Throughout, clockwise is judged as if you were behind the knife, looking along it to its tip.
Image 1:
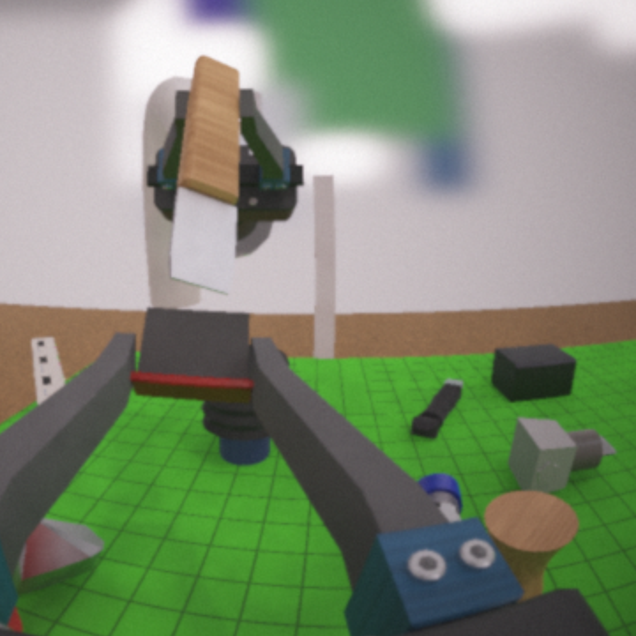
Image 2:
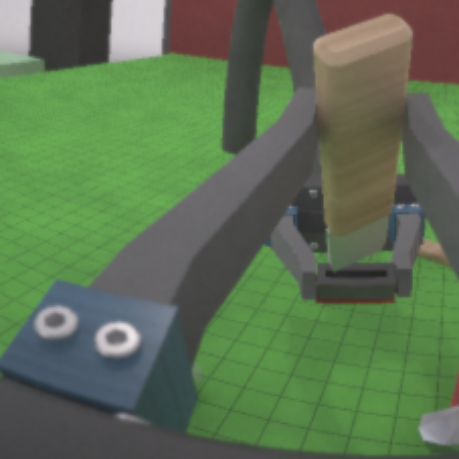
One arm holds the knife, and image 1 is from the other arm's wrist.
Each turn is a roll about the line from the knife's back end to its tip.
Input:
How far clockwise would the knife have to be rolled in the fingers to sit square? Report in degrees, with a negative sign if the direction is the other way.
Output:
31

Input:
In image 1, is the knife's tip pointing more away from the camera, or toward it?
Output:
Toward
